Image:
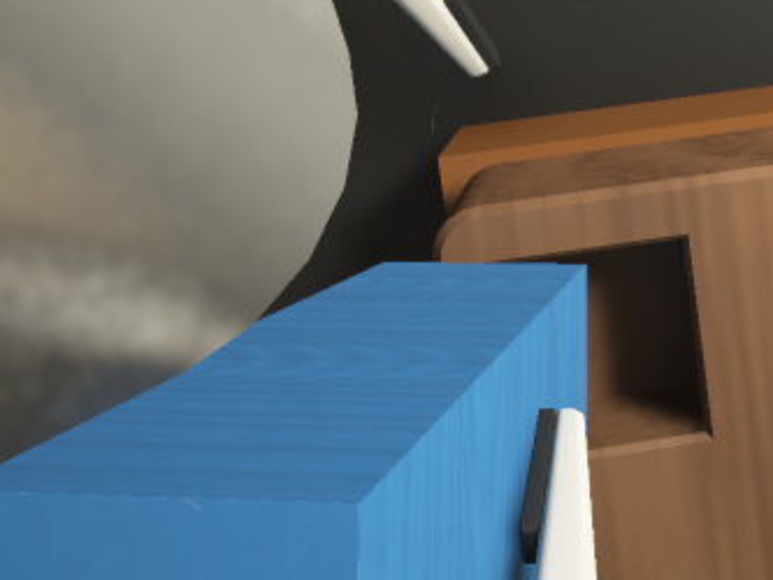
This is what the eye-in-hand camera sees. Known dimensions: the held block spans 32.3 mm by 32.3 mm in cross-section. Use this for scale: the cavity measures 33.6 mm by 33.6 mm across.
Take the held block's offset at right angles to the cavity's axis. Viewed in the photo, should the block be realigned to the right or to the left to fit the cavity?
Right
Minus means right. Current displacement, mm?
17.2 mm
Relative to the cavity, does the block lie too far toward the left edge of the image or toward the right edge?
It lies too far toward the left edge.
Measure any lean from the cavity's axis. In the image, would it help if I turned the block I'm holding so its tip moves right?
No
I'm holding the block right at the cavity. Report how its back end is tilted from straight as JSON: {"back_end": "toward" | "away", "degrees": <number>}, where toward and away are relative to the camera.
{"back_end": "toward", "degrees": 7.2}
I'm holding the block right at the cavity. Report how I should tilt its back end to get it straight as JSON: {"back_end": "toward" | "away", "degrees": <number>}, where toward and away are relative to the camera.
{"back_end": "away", "degrees": 7.2}
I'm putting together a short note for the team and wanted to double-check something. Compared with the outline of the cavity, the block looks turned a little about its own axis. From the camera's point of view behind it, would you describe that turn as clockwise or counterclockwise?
Clockwise
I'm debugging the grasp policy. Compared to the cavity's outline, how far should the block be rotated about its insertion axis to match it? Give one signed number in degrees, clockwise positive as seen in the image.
-6.6°
